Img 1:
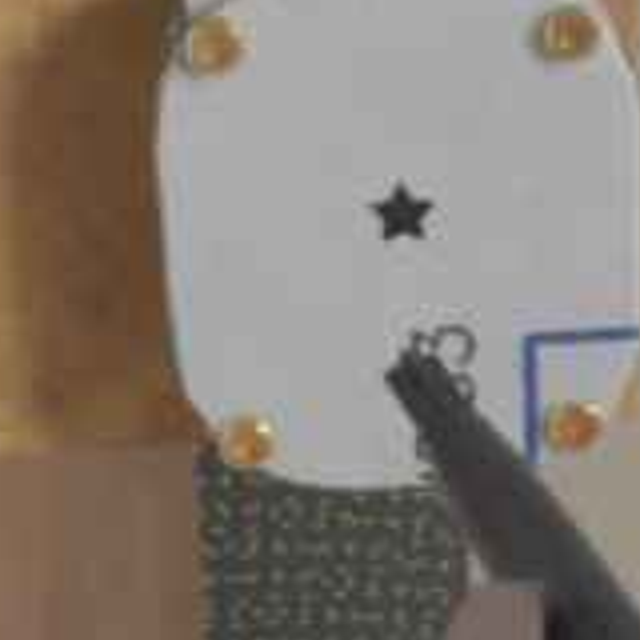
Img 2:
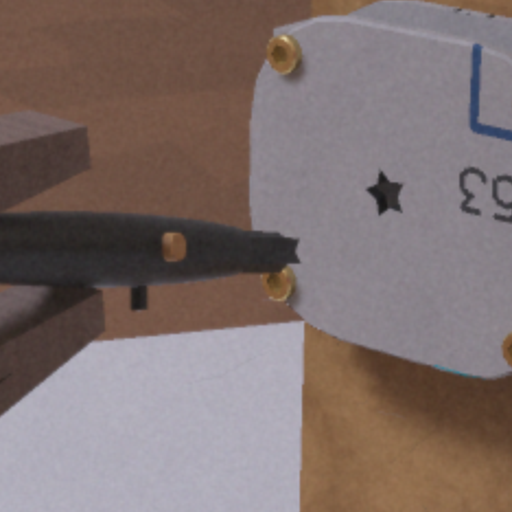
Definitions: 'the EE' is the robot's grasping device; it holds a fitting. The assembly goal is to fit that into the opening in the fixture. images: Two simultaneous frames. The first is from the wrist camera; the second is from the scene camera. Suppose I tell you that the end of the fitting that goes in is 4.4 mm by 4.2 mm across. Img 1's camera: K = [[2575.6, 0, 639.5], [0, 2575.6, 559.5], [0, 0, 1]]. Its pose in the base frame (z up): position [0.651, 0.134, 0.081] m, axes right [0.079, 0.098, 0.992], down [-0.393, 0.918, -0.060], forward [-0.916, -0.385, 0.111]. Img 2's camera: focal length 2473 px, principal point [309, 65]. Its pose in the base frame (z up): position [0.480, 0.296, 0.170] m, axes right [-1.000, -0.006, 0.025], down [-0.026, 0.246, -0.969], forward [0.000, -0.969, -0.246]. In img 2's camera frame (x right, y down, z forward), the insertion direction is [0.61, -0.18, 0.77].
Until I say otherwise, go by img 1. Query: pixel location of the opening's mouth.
[401, 214]
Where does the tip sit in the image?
[410, 370]
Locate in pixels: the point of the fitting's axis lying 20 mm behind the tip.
[504, 510]
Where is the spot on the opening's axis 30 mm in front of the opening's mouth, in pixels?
[421, 373]
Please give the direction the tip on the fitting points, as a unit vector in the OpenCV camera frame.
[-0.38, -0.53, 0.76]
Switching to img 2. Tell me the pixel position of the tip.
[286, 252]
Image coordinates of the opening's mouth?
[385, 194]
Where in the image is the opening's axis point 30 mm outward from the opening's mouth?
[216, 257]
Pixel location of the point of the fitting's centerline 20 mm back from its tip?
[180, 250]
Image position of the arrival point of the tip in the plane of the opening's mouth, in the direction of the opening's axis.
[409, 204]
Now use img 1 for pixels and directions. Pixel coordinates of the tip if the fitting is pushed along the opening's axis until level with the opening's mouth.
[396, 252]
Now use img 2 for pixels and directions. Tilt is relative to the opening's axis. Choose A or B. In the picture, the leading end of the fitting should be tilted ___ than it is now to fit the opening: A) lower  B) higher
B
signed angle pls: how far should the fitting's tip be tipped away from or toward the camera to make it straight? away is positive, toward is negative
-12°
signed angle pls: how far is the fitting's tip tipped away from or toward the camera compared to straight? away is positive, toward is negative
+12°
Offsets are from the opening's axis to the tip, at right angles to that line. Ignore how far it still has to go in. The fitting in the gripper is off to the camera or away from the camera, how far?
To the camera, 2.6 mm.
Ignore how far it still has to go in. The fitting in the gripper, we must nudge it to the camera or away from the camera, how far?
Away from the camera, 2.6 mm.
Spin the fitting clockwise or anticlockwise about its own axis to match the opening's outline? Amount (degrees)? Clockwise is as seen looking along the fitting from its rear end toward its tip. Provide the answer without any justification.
15° clockwise
